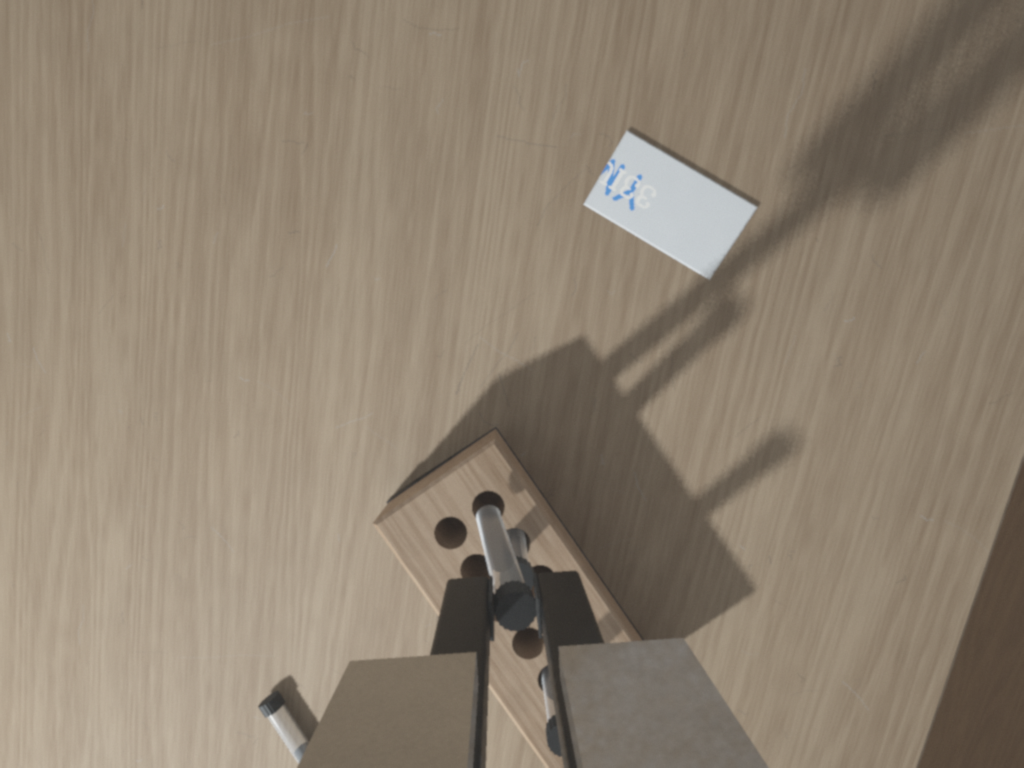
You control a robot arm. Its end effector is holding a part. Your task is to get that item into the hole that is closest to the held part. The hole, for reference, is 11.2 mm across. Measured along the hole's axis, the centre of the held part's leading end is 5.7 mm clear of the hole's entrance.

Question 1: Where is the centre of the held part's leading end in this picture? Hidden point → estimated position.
(488, 515)

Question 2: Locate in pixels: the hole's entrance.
(488, 507)

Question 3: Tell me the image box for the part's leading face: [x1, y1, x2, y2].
[477, 505, 499, 526]

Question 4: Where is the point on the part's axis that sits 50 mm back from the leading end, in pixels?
(510, 590)

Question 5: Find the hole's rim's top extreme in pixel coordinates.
(488, 490)

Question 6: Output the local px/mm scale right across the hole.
3.0

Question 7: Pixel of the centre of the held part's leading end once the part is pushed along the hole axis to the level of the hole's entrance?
(488, 511)

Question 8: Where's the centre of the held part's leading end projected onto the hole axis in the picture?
(488, 511)

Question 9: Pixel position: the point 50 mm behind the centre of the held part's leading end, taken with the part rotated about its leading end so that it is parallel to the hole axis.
(484, 567)

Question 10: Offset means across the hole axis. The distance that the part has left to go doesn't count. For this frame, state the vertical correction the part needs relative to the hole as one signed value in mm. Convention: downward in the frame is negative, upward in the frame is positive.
+1 mm

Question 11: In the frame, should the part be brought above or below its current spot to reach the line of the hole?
Above

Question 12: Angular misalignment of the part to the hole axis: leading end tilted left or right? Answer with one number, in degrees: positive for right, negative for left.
-7

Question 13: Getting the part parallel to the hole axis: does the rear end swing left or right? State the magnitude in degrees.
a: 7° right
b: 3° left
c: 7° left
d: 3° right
c

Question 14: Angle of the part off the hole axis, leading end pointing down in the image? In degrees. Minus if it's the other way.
-7

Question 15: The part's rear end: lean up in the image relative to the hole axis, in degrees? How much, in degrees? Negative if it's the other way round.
-7
